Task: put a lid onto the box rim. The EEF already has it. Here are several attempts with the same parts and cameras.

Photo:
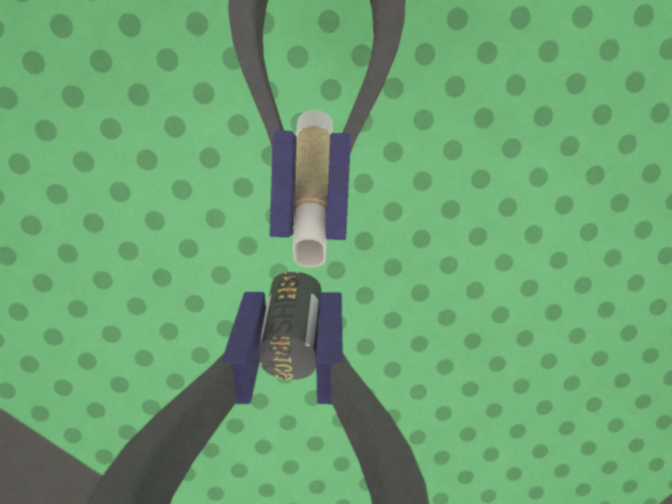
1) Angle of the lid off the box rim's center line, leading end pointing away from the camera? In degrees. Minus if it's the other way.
8
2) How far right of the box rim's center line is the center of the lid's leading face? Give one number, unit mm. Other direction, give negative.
-3.6
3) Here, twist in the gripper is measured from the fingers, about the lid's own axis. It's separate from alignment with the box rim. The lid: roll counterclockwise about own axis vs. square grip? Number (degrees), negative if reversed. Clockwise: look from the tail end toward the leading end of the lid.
0
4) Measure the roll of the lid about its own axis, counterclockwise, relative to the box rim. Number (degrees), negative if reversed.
0
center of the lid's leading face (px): [296, 293]
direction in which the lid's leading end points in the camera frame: [0.05, -0.69, 0.72]

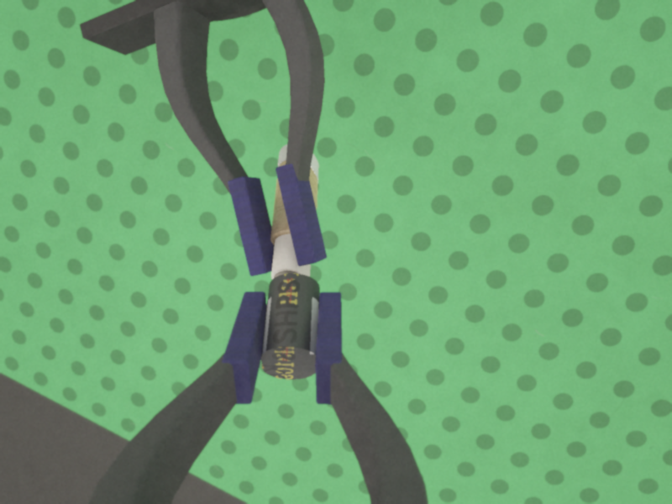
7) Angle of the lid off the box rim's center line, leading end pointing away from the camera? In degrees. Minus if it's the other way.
-1
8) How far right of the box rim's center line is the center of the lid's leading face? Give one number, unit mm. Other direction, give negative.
1.6
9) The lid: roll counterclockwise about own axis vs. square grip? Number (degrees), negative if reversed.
-5
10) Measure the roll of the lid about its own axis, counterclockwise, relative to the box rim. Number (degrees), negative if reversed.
-27
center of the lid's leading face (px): [294, 292]
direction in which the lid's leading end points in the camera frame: [0.00, -0.78, 0.62]
